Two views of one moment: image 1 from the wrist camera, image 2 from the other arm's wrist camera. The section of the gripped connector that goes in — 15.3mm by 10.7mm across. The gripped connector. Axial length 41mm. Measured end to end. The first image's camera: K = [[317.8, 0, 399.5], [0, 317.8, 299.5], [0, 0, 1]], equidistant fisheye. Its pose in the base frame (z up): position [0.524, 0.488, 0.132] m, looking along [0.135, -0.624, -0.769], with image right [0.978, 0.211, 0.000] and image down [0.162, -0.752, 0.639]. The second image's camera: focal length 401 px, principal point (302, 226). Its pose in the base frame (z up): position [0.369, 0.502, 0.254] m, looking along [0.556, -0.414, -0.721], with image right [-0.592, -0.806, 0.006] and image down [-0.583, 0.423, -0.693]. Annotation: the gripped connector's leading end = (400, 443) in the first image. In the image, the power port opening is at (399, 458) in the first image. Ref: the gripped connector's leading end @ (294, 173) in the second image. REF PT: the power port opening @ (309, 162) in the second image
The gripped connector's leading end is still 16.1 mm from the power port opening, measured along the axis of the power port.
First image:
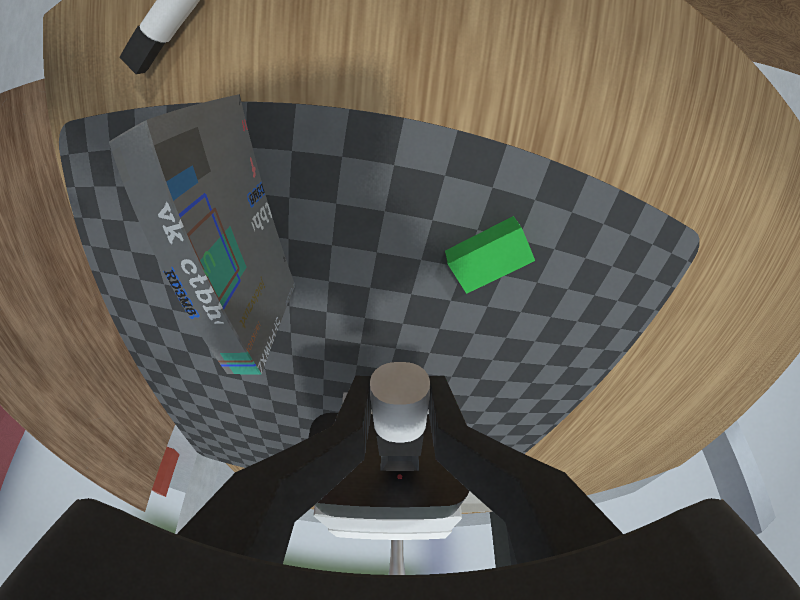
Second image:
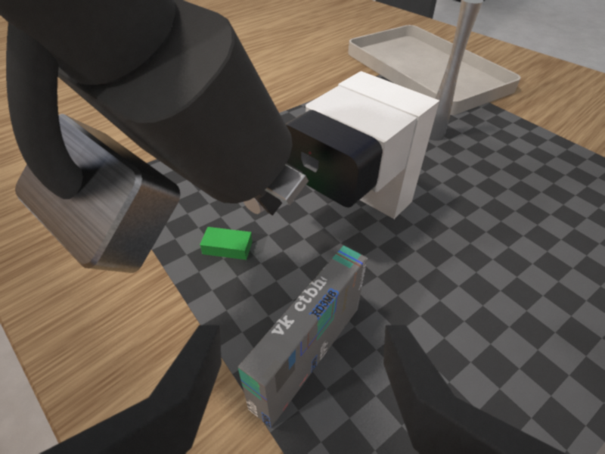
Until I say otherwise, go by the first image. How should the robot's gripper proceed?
It's lined up and straight, so guide it straight in.

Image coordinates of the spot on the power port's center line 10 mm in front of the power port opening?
(399, 449)

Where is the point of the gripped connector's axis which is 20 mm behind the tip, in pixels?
(400, 418)

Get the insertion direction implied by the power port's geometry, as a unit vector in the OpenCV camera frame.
[0.00, 0.77, 0.64]

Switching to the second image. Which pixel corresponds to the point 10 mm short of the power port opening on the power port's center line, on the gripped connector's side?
(300, 169)

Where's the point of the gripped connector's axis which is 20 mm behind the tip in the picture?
(274, 187)

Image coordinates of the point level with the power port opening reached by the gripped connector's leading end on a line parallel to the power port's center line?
(309, 162)

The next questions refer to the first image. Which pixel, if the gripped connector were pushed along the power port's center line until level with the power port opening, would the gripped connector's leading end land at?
(400, 458)
